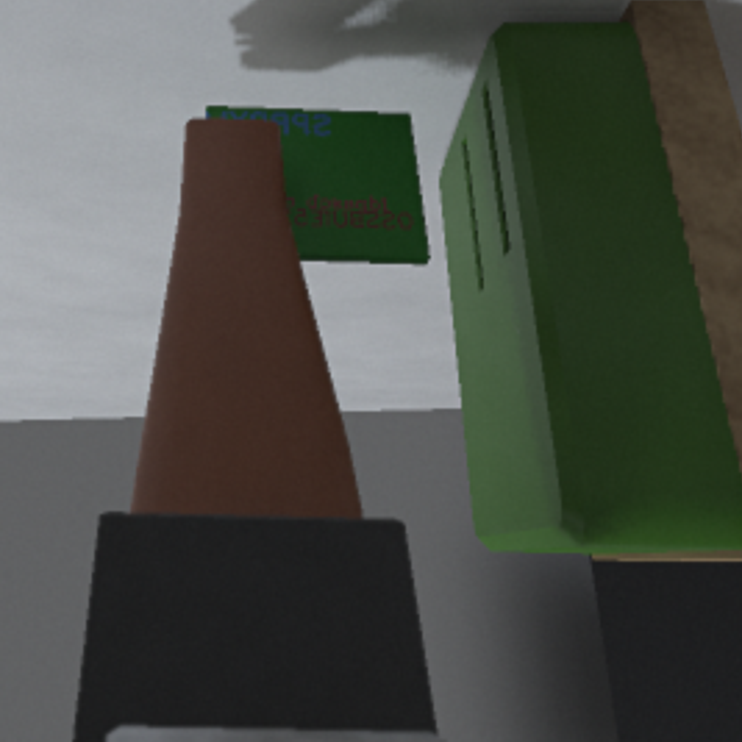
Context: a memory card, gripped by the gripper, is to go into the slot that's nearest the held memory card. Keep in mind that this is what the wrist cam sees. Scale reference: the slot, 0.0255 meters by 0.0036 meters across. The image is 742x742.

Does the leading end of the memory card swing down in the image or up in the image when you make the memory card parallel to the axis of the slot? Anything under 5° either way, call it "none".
none
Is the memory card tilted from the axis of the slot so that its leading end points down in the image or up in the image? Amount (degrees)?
2.0° down
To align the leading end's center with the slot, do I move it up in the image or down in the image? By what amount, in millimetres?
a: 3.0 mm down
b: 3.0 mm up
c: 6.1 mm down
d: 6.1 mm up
b
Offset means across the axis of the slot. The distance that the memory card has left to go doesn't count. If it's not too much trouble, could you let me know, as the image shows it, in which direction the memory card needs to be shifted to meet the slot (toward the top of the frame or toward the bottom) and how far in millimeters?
Toward the top of the frame, 3.0 mm
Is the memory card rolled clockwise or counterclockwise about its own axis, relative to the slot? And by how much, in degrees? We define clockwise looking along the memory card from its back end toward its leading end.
10.1° counterclockwise
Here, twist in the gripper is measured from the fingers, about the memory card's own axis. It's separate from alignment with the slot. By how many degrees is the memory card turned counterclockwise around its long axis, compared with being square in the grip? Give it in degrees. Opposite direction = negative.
-16.9
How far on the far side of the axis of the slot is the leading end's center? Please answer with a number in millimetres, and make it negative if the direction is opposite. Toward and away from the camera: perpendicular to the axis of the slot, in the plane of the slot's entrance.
-2.0
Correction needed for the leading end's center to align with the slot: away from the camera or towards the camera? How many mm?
2.0 mm away
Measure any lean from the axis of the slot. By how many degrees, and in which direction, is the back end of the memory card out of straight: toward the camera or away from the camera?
5.7°, toward the camera
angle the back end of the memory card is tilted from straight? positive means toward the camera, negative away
+5.7°
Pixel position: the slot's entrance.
[495, 164]
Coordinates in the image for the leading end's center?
[418, 185]
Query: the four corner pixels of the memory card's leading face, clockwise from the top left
[410, 113], [430, 258], [427, 265], [408, 120]
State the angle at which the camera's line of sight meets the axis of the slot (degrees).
78.3
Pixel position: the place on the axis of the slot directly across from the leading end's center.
[416, 164]
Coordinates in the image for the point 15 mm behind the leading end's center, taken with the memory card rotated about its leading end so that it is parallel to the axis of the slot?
[317, 185]
